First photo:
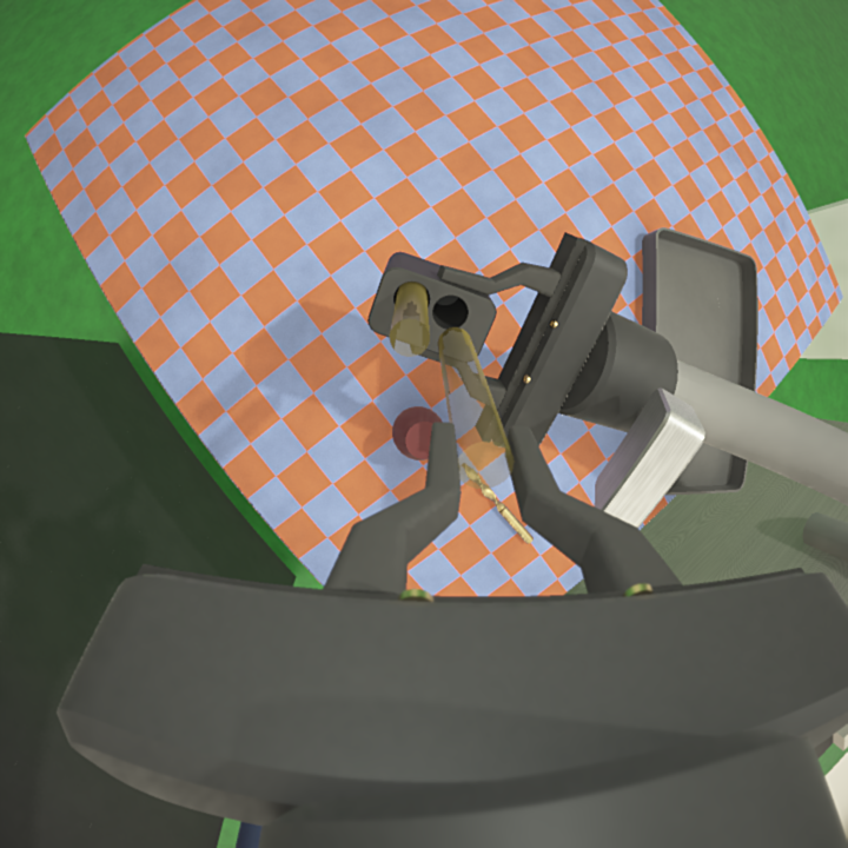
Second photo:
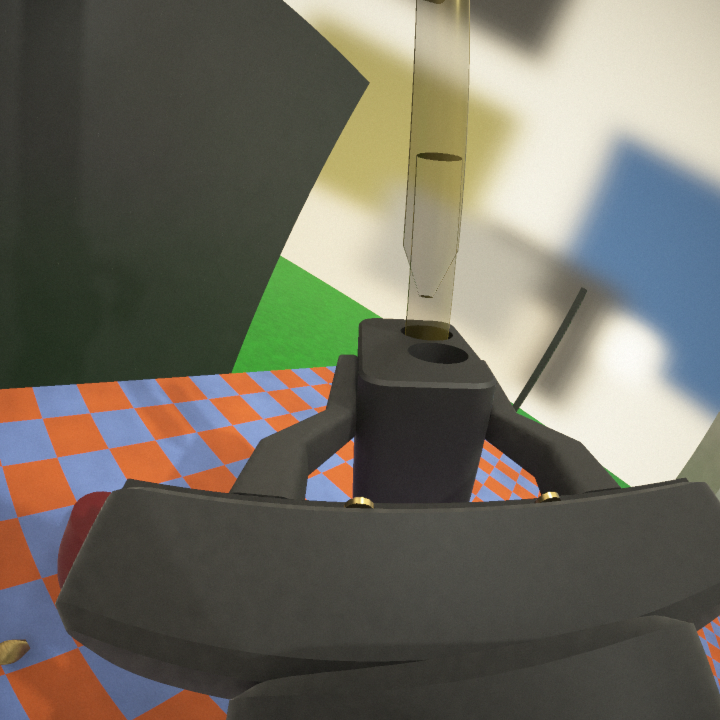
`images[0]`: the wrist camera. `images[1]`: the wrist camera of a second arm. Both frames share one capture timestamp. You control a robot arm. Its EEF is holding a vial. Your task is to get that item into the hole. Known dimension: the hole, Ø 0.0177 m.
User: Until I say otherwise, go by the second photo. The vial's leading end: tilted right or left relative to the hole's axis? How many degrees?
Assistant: Left, 0.9°
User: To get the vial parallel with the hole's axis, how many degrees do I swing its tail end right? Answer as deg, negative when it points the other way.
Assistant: -0.9
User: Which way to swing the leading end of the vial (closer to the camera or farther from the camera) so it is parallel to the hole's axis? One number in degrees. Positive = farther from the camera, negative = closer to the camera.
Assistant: -0.3
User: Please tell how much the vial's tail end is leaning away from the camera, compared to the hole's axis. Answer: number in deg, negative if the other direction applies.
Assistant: -0.3
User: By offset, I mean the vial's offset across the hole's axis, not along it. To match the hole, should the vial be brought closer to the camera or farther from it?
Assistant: Farther
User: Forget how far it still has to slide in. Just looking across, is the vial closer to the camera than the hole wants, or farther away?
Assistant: closer
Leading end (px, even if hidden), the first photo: x=452, y=334
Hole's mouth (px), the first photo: x=450, y=312
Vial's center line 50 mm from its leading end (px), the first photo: x=463, y=377
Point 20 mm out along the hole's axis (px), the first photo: x=453, y=324
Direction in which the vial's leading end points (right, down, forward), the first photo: [-0.02, -0.49, 0.87]
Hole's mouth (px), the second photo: x=438, y=352
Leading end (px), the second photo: x=426, y=296
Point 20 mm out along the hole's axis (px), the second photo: x=445, y=282
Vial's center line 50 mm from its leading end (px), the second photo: x=439, y=110
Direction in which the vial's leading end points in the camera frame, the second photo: [-0.06, 0.93, 0.36]
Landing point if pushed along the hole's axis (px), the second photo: x=420, y=353
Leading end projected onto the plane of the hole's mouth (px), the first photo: x=449, y=323
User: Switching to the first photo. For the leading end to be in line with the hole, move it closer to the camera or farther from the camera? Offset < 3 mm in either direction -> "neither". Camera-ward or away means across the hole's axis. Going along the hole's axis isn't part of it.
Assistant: Closer
